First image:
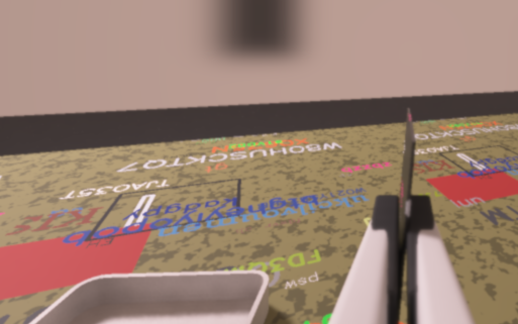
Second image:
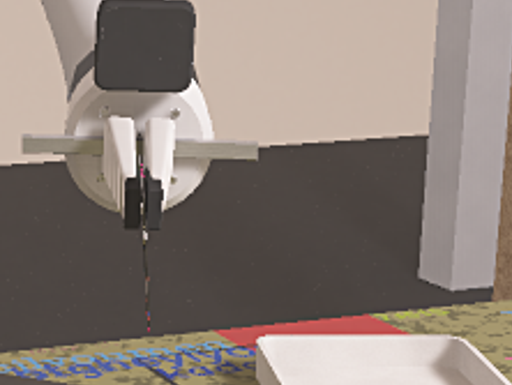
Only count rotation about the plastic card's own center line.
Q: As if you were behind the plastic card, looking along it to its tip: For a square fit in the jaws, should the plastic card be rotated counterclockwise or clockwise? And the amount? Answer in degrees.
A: counterclockwise, 5.1 degrees

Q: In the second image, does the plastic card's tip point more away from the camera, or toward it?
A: toward

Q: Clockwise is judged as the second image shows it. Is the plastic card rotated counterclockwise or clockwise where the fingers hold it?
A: counterclockwise

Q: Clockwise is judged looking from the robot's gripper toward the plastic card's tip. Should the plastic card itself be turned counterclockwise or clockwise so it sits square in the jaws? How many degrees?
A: counterclockwise, 5.1 degrees

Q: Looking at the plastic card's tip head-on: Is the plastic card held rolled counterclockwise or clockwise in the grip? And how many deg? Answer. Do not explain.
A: counterclockwise, 5.1 degrees
